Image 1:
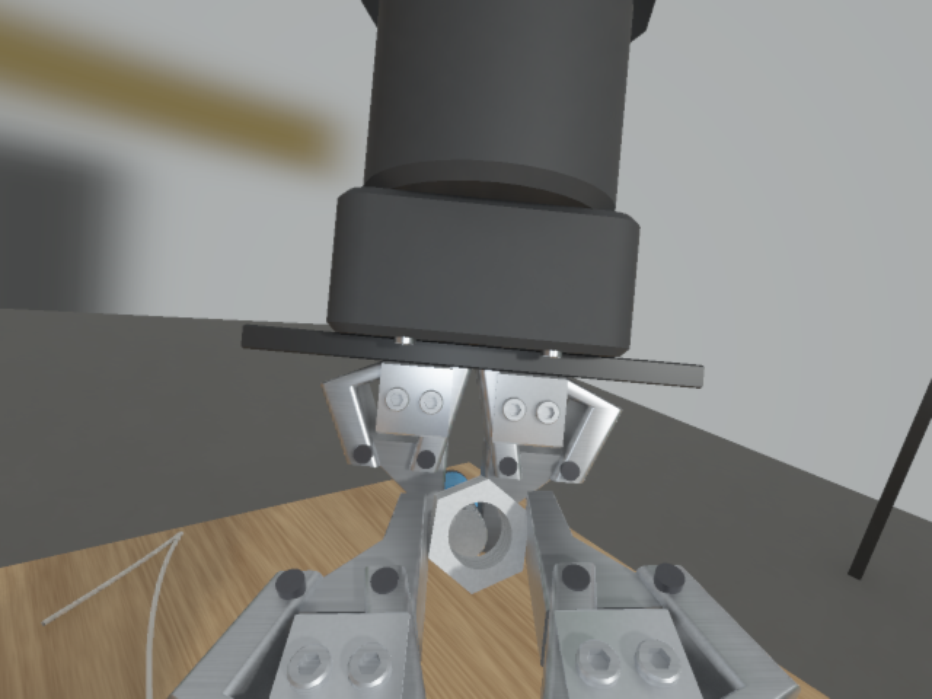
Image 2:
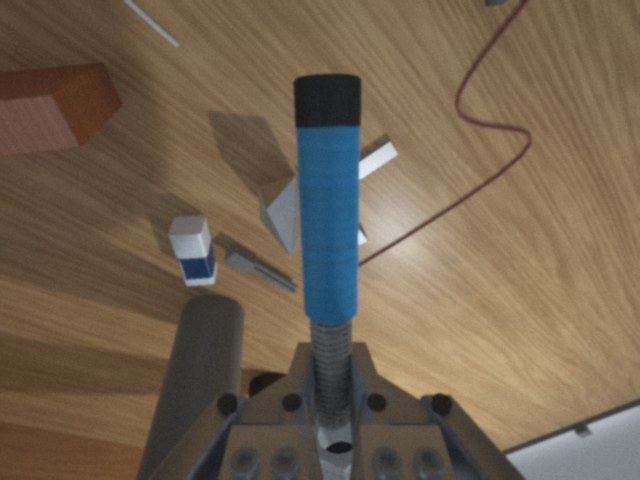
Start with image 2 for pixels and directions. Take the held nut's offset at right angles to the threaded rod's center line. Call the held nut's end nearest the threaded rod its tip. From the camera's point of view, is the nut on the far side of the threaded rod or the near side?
The near side

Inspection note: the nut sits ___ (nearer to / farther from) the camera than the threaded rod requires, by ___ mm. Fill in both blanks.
Nearer to, 3.0 mm

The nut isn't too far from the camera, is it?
No, it isn't.

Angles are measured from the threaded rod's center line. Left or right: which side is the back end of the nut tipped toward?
Right

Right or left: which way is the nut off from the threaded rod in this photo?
It's off to the right.
